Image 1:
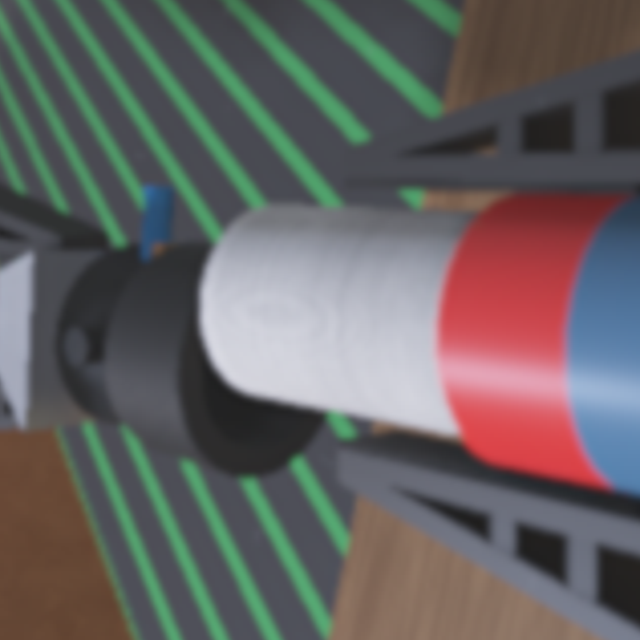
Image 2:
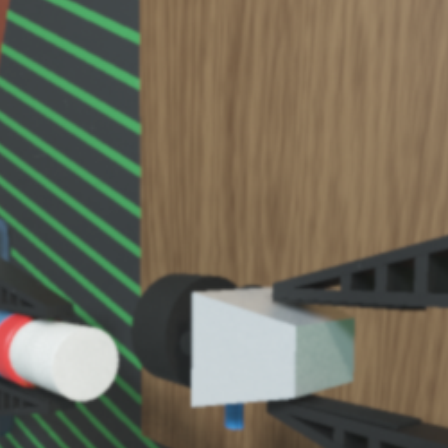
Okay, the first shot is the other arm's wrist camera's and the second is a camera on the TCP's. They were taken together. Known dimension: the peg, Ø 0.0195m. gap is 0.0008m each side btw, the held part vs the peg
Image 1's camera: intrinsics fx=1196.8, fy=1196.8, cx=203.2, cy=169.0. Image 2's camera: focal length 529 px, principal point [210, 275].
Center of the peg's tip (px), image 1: [273, 299]
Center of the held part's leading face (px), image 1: [266, 364]
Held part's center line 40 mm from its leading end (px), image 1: [79, 322]
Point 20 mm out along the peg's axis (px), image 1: [151, 285]
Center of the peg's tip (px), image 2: [86, 364]
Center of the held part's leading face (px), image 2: [175, 326]
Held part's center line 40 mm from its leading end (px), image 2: [293, 349]
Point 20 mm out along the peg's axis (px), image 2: [126, 375]
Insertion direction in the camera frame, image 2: [-0.66, -0.01, 0.75]
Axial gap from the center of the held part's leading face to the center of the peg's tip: 17.8 mm
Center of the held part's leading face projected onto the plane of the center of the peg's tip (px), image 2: [138, 321]
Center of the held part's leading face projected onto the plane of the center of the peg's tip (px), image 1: [377, 383]
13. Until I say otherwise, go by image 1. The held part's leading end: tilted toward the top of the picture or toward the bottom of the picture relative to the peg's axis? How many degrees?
Down, 2°
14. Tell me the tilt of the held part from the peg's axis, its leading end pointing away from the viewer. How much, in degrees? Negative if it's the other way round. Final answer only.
0
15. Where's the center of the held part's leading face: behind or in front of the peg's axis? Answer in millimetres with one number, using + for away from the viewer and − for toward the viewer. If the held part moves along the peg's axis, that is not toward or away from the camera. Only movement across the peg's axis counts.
18.2
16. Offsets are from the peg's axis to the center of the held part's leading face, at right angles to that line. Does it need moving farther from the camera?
No.
